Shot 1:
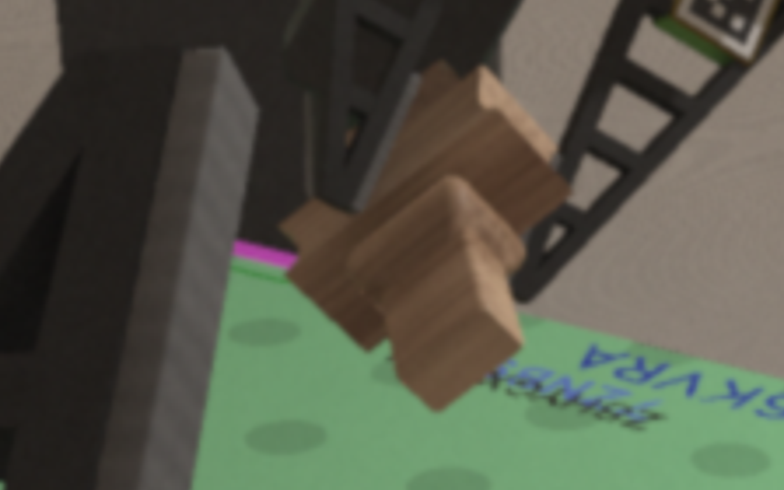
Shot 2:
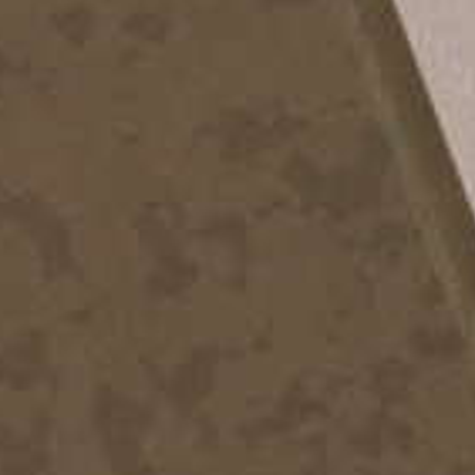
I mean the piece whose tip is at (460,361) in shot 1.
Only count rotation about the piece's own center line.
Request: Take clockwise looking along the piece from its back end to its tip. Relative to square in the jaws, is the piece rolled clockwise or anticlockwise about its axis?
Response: anticlockwise

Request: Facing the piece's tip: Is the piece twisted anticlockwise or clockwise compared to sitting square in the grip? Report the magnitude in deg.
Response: 18° clockwise

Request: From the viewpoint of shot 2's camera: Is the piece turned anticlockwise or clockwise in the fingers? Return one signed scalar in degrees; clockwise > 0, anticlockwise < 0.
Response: -18

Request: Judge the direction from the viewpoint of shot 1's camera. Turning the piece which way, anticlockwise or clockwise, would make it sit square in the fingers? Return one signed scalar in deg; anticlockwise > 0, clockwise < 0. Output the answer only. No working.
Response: 18
